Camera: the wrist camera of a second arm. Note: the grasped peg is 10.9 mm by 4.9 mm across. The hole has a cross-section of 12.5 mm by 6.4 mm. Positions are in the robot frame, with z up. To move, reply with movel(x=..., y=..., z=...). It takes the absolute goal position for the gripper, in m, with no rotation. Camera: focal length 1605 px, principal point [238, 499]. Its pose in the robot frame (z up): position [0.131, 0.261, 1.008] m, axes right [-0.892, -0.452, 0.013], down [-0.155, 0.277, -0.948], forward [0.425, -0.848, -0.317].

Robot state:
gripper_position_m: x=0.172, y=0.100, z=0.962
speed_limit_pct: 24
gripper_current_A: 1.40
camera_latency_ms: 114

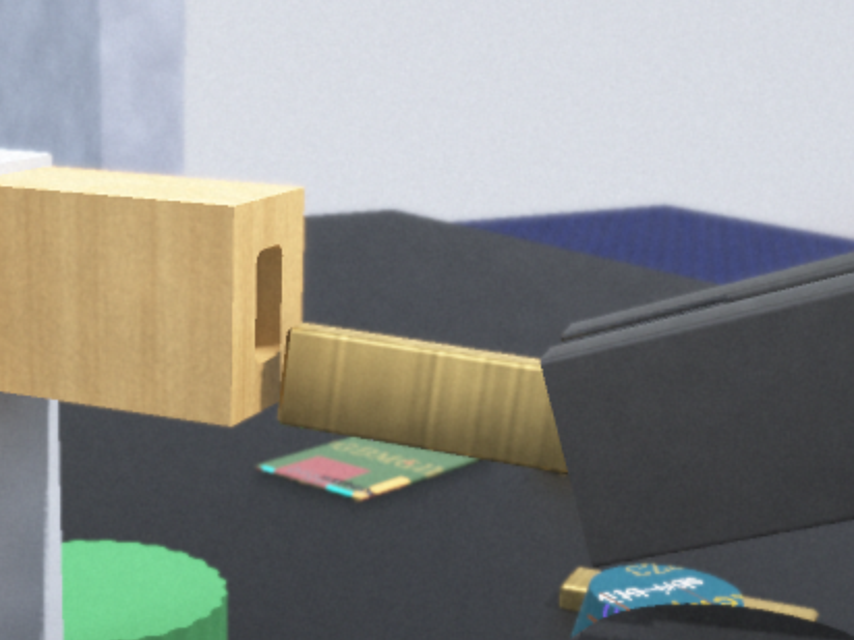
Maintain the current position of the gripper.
movel(x=0.172, y=0.100, z=0.962)
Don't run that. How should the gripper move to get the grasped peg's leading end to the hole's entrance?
movel(x=0.174, y=0.101, z=0.970)
